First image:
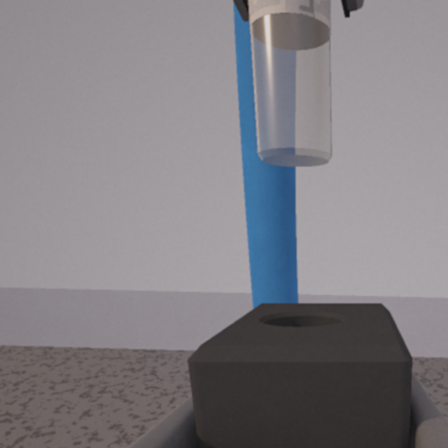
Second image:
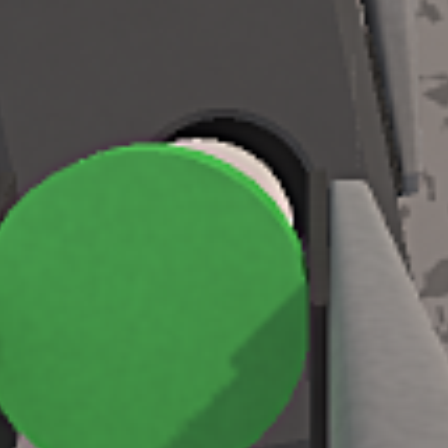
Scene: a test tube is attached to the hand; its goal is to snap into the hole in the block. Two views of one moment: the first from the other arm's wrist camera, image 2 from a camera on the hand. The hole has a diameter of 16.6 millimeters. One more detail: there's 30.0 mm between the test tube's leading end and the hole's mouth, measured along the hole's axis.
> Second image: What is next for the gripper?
It's lined up and straight, so slide it straight in.
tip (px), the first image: (296, 161)
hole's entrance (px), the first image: (303, 318)
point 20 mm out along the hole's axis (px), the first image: (299, 217)
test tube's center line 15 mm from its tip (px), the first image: (292, 68)
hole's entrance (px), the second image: (223, 209)
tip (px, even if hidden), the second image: (199, 232)
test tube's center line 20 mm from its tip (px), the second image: (177, 265)
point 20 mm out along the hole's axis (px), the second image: (209, 230)
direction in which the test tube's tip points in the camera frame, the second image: [-0.01, -0.08, 1.00]
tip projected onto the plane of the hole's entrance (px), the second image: (222, 200)
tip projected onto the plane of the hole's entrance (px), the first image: (302, 319)
